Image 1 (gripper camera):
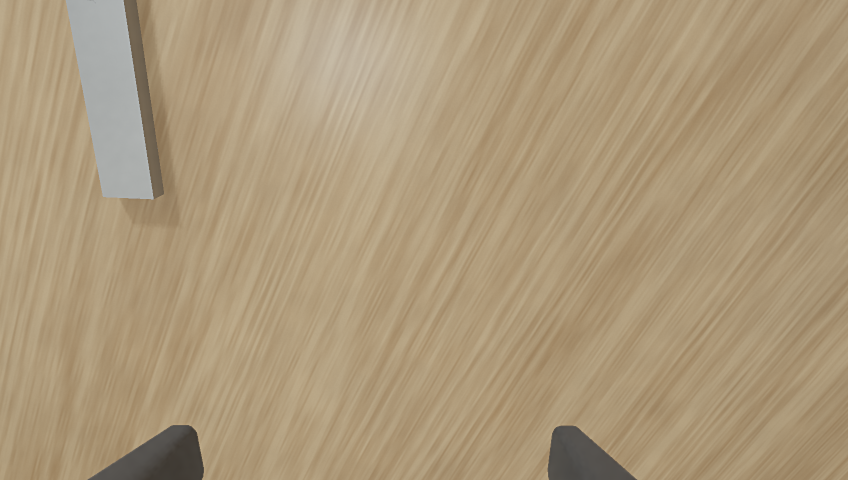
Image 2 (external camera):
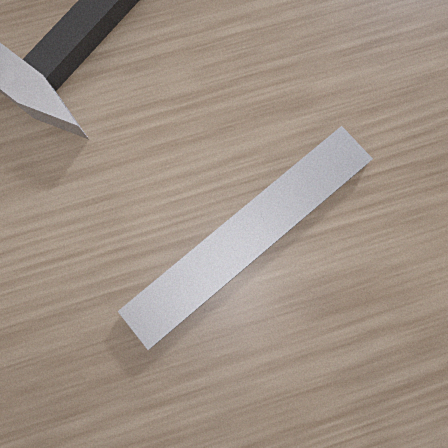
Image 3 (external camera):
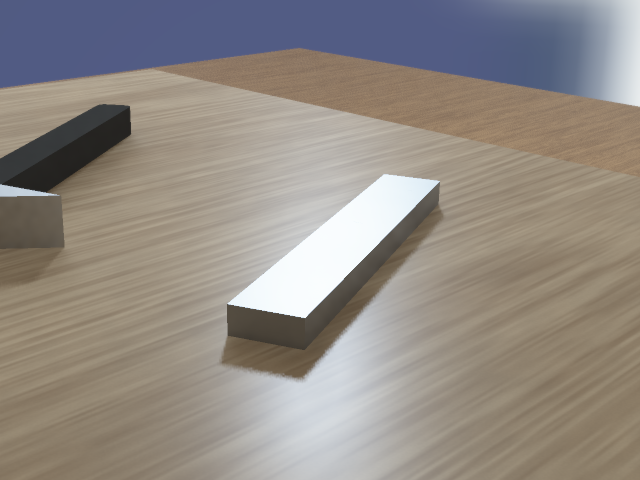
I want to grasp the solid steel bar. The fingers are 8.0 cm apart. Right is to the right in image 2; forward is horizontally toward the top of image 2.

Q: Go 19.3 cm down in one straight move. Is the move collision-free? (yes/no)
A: yes
